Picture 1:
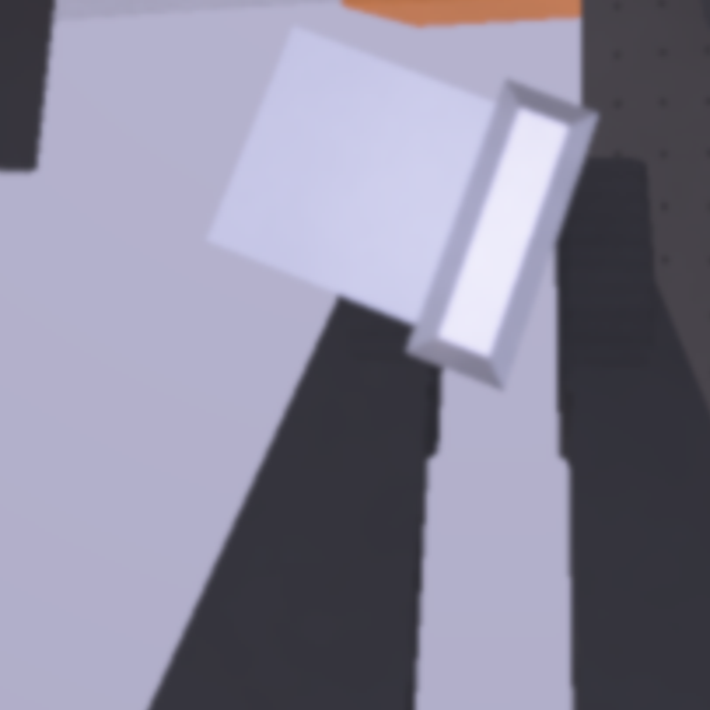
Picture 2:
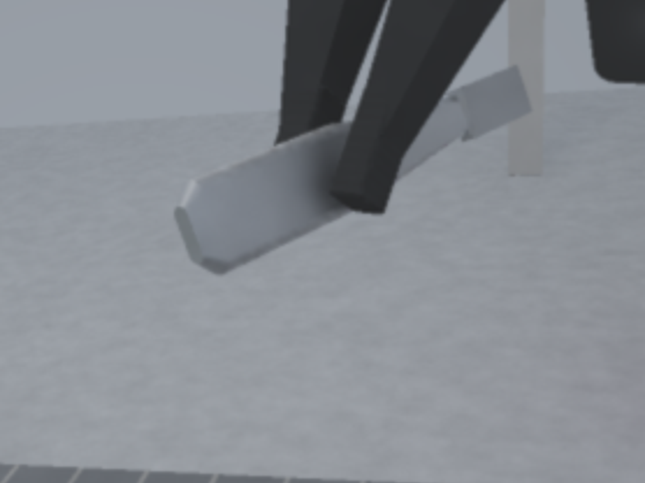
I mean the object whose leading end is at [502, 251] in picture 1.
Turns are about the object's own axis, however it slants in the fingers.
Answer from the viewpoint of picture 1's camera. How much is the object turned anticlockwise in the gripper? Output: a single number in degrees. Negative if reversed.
-19
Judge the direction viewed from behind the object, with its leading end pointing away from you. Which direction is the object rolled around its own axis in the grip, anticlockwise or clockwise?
clockwise
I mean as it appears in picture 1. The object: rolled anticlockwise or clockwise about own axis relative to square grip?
clockwise
